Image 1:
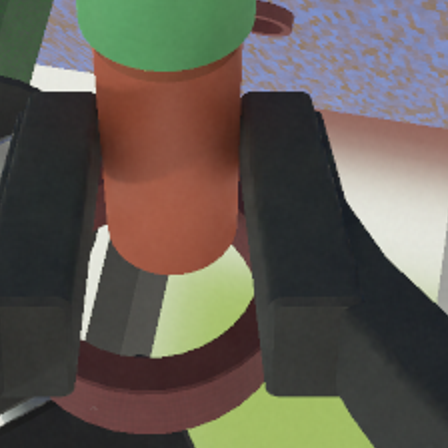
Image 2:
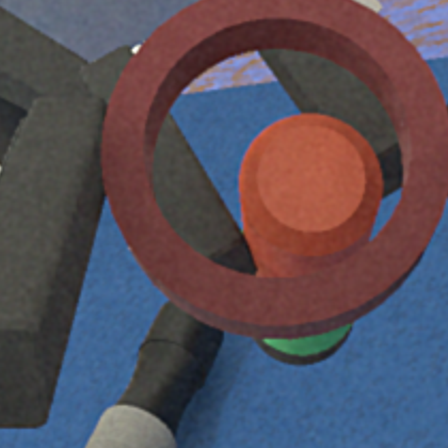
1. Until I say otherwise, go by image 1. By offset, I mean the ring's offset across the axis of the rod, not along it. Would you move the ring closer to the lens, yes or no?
No

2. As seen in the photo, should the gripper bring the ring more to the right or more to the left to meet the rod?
It should bring it more to the right.
